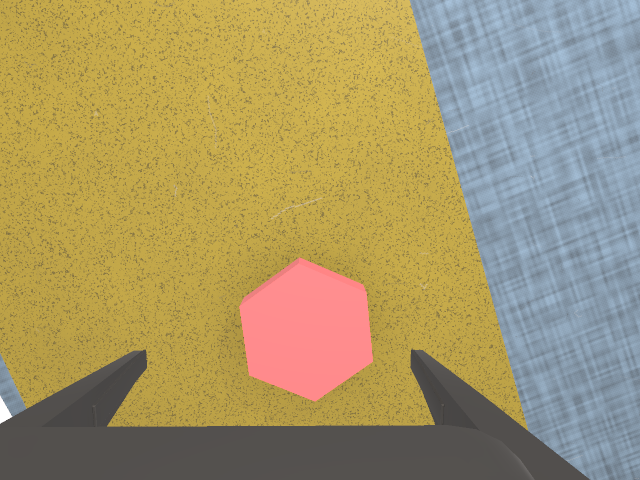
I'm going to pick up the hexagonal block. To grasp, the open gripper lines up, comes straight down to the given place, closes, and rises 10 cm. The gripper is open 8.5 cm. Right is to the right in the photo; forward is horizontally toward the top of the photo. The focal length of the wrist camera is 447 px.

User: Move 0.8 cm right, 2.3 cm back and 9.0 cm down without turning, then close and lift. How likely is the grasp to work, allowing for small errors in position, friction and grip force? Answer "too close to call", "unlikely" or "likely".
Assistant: likely
